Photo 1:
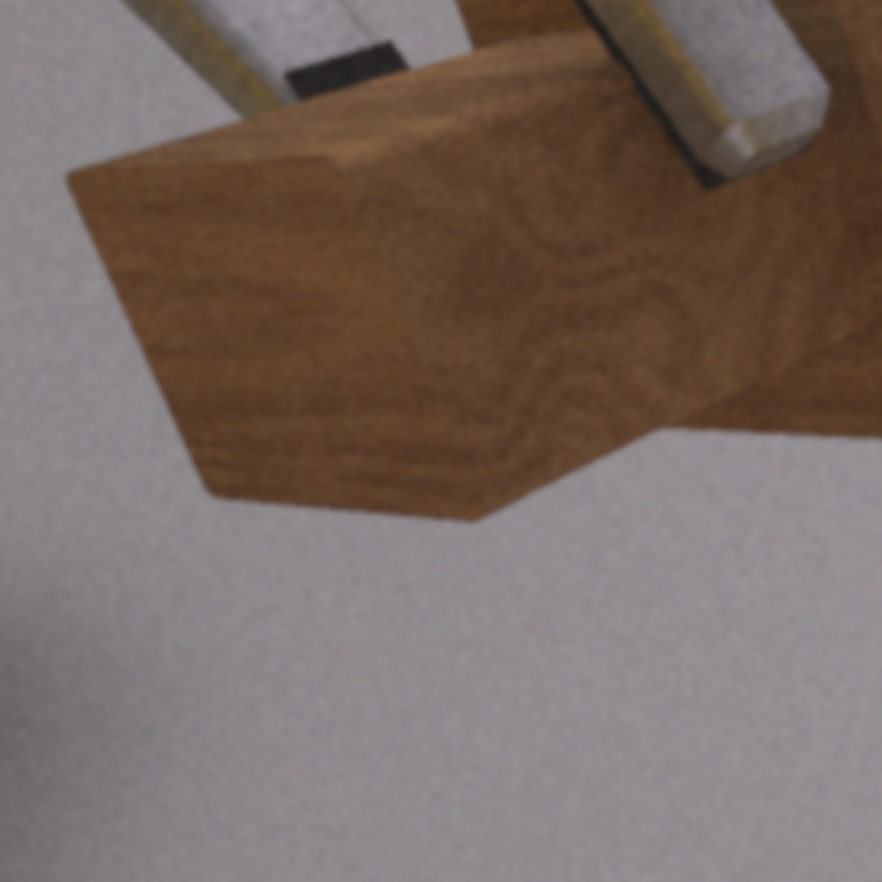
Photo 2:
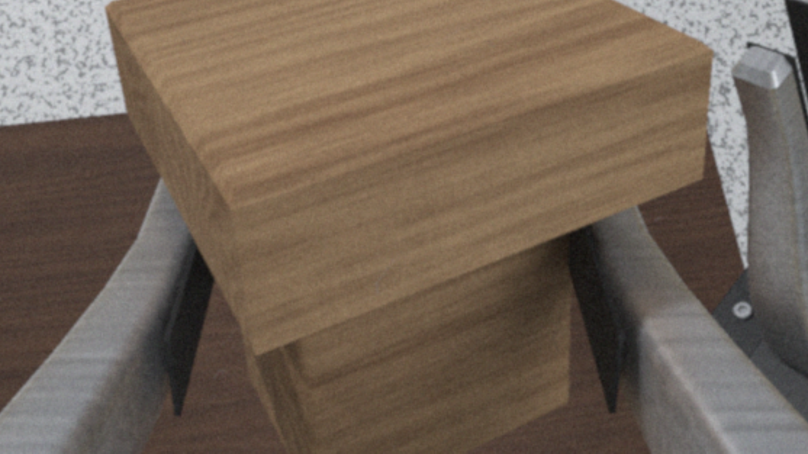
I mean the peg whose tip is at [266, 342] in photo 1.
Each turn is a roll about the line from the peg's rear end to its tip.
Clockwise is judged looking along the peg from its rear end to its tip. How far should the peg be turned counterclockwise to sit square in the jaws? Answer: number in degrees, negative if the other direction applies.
-27
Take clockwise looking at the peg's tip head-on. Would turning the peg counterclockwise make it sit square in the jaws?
yes
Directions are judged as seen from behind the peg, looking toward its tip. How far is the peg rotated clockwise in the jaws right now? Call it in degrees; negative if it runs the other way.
-27
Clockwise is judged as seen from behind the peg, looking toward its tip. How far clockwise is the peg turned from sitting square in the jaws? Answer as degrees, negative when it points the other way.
-27
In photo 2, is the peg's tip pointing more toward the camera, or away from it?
away
